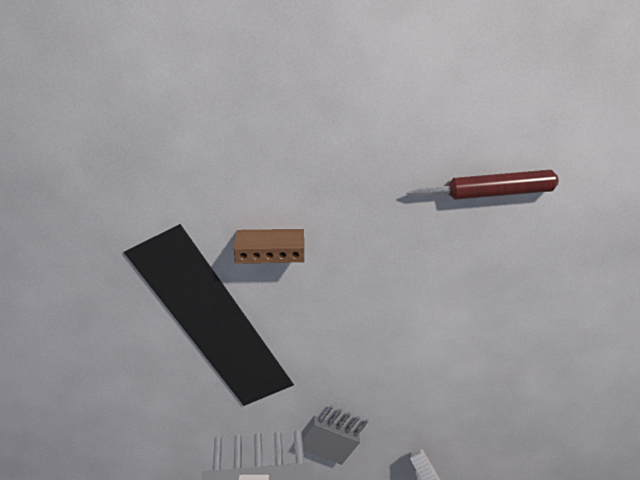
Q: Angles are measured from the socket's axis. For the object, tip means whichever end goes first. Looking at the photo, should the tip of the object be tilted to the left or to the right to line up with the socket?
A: To the right.
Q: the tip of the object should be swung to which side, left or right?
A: right
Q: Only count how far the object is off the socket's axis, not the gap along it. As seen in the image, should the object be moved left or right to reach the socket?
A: Left
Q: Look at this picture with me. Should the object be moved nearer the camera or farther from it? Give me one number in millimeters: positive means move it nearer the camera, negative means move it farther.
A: +1 mm
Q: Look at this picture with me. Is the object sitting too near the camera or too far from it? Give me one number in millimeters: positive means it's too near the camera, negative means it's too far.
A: -1 mm
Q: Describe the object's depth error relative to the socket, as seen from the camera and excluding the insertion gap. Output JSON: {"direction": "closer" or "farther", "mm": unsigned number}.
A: {"direction": "farther", "mm": 1}
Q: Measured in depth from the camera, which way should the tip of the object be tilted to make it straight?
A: Away from the camera
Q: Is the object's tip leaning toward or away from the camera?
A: It's leaning toward the camera.
